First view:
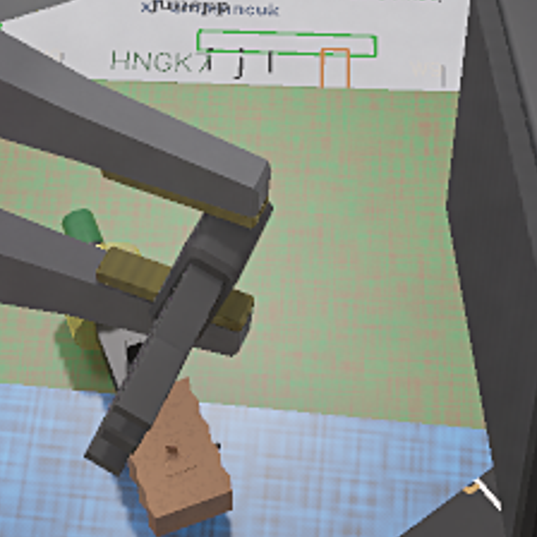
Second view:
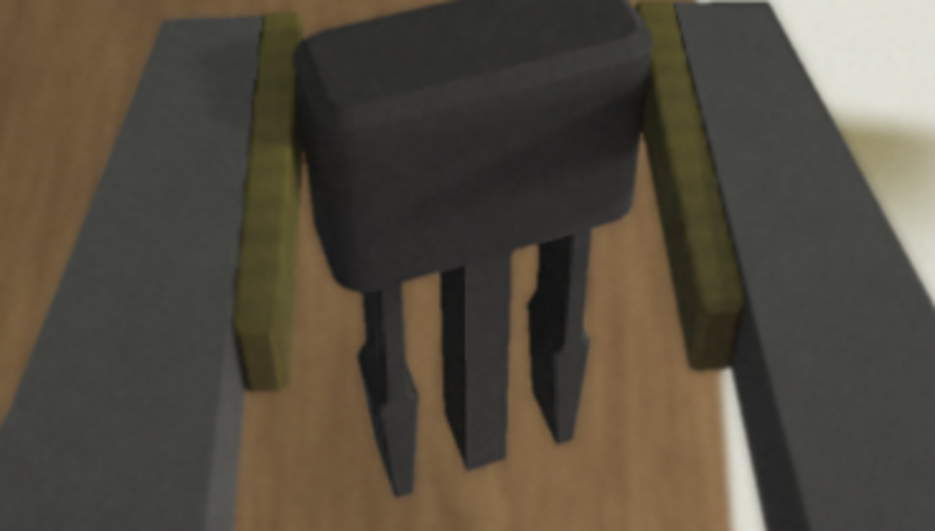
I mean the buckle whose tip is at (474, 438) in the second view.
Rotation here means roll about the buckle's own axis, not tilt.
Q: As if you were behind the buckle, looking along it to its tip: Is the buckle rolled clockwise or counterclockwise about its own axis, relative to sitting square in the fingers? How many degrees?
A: 17 deg counterclockwise
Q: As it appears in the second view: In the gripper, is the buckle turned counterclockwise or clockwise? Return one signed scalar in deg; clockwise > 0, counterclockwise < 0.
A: -17
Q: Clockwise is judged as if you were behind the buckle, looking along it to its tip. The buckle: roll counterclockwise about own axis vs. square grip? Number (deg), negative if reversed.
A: +17
